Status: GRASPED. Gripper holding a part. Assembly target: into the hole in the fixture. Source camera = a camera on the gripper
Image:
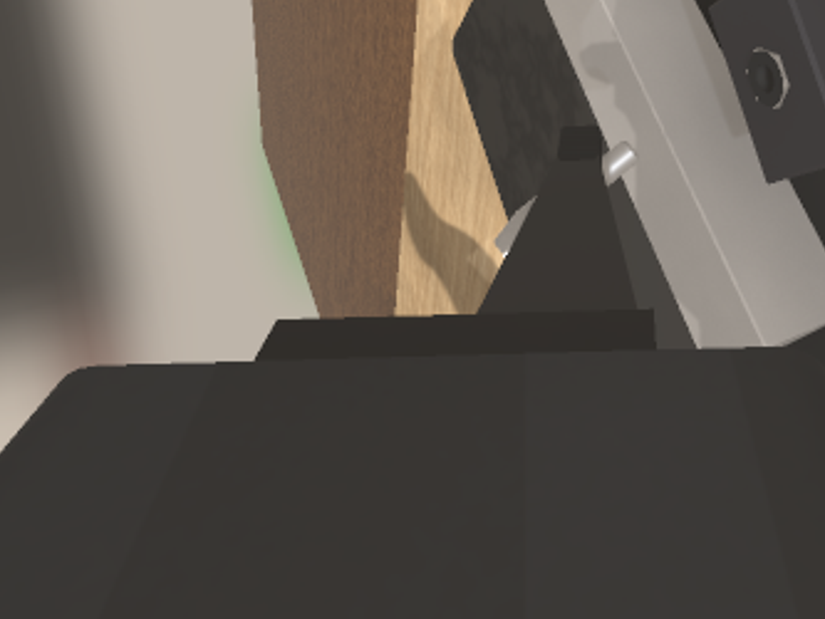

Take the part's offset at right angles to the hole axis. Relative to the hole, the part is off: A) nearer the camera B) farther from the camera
B

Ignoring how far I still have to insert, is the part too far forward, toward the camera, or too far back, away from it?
It's too far back.

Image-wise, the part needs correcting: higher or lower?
Higher

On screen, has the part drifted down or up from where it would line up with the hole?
Down

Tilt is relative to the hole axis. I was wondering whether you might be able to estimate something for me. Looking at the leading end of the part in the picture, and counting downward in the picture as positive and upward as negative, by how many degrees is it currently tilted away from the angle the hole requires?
-24°

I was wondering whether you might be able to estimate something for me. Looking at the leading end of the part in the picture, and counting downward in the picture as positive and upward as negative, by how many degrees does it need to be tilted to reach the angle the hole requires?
+24°

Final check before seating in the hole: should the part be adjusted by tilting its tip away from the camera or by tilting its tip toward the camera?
It should be adjusted by tilting its tip 16° away from the camera.
